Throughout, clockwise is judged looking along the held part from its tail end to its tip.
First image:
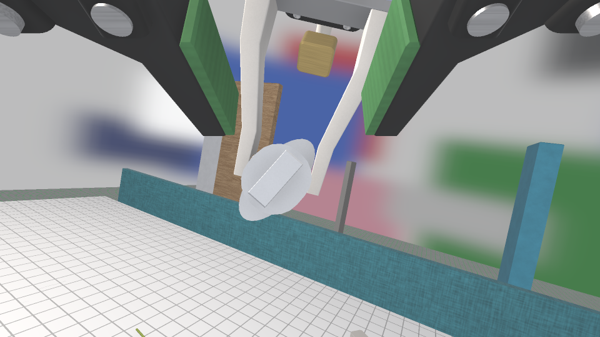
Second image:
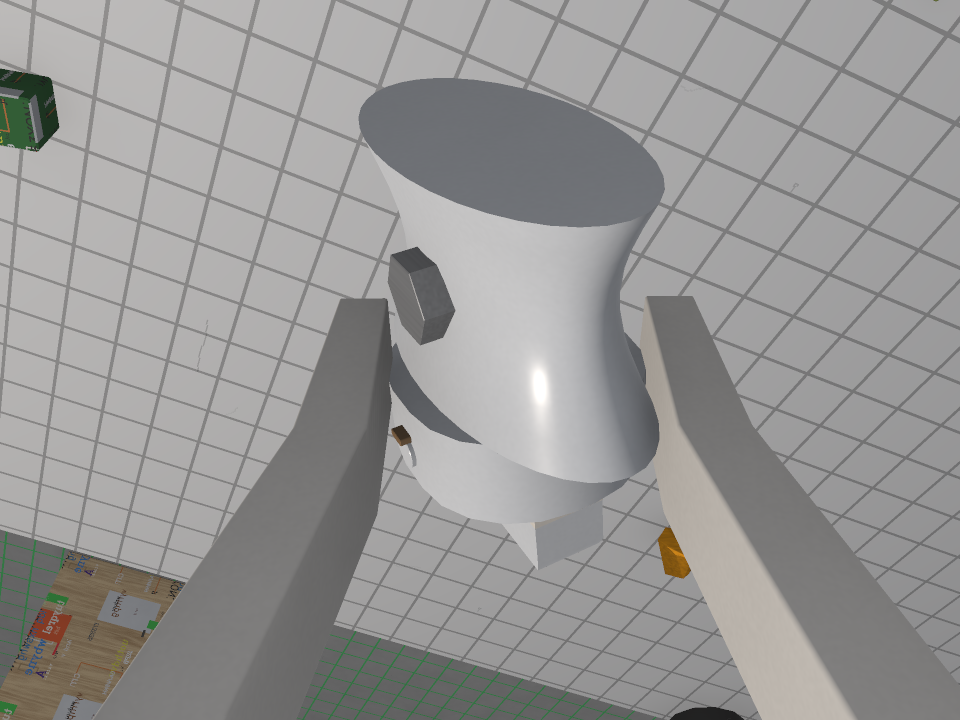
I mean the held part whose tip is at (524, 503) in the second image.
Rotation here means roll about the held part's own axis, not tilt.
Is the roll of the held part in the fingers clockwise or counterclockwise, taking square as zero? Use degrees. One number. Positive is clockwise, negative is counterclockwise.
-27
